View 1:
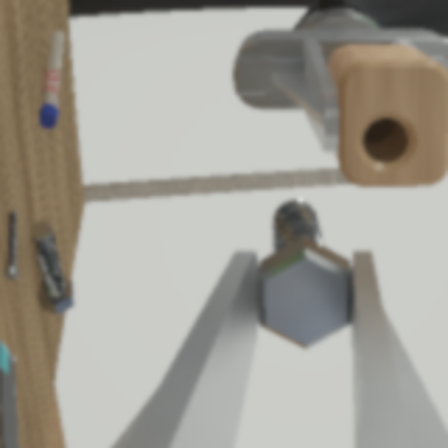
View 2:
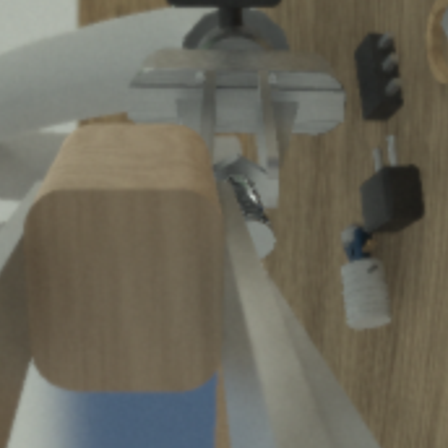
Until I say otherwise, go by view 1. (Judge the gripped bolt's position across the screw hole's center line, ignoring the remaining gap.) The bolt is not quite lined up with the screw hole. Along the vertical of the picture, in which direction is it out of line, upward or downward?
Downward
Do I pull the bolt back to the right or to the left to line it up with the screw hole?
right
